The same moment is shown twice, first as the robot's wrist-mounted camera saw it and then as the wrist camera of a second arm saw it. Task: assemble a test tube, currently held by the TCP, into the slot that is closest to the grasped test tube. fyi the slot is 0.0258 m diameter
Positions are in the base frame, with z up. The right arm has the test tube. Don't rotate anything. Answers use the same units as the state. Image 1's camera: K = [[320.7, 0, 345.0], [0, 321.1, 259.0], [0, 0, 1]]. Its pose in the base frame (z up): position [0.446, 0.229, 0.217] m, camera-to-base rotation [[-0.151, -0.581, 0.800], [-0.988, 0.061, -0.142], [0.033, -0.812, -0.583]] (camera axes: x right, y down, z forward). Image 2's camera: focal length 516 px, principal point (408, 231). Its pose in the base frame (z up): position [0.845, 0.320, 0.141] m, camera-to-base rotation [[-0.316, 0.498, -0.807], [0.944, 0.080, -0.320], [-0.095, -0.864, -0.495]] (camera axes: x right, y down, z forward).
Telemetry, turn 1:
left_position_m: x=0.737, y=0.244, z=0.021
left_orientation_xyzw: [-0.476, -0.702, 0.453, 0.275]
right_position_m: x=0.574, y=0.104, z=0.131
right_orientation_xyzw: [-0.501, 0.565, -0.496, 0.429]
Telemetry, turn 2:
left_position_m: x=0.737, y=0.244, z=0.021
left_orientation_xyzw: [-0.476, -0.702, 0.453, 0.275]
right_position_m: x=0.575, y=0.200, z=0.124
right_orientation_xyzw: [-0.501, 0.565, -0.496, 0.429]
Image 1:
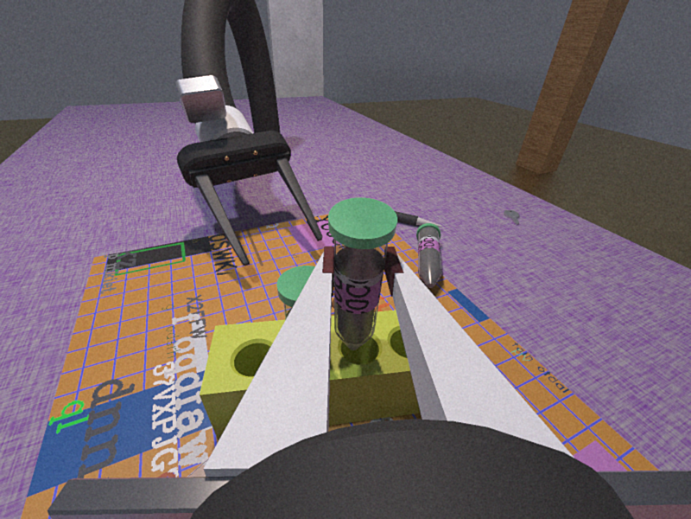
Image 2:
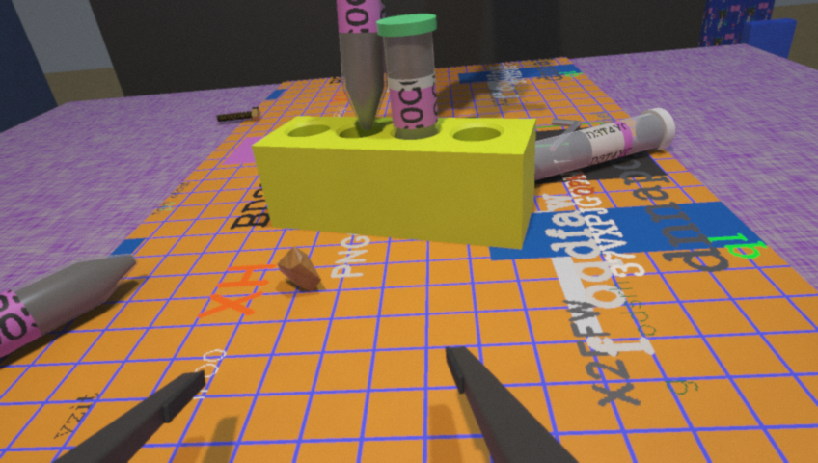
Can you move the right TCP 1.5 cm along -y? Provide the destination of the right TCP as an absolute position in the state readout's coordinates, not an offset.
x=0.575, y=0.185, z=0.124
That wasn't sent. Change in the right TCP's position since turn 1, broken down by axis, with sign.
x=0.001, y=0.096, z=-0.007
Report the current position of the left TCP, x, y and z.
x=0.737, y=0.244, z=0.021
